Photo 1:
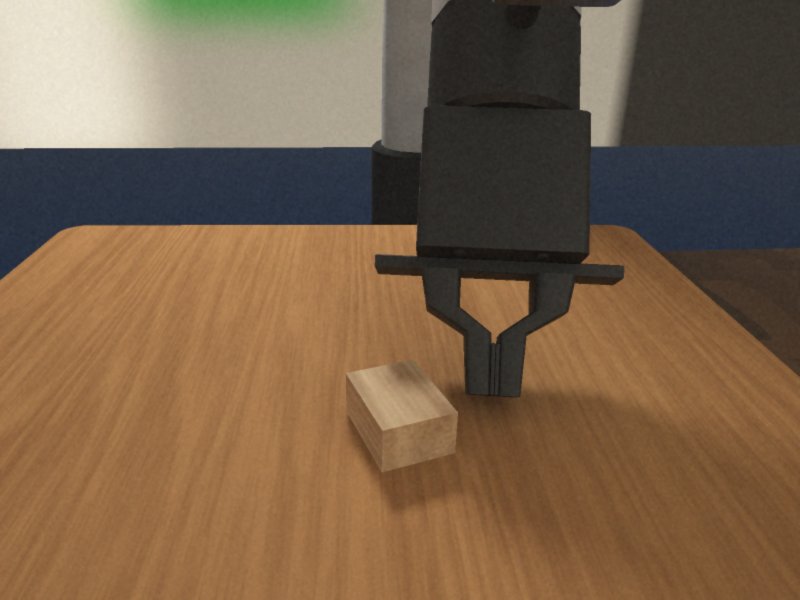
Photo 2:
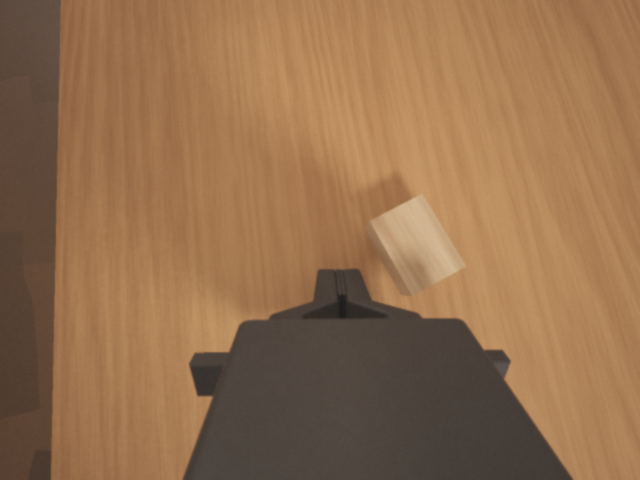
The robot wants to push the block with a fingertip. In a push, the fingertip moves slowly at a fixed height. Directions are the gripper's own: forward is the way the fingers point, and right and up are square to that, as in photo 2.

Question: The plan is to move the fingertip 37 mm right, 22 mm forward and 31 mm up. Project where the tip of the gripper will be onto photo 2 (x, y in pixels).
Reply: [405, 214]

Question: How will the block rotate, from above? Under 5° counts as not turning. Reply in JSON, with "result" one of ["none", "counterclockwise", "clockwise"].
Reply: {"result": "clockwise"}
